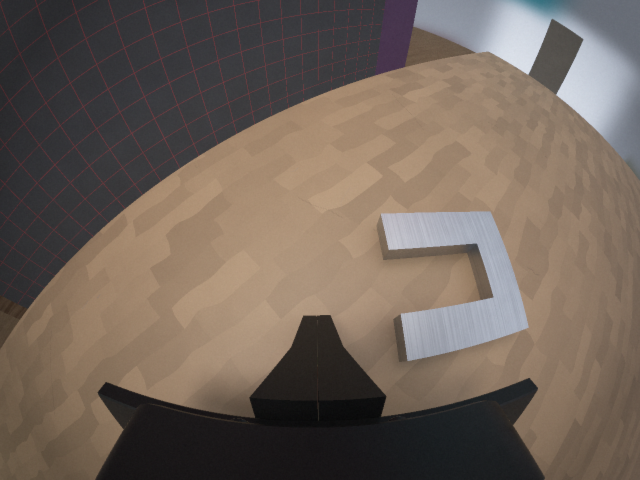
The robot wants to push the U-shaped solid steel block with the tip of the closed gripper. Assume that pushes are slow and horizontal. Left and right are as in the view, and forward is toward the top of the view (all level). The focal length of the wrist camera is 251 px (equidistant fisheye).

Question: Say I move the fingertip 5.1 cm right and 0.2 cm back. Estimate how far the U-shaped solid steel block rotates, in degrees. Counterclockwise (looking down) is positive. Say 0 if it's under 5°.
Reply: 13

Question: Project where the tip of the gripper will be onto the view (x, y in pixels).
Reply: [428, 321]

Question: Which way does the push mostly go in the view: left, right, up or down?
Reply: right

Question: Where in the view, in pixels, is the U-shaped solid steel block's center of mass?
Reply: [463, 276]

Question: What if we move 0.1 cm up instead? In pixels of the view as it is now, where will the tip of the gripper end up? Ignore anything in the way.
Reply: [317, 322]
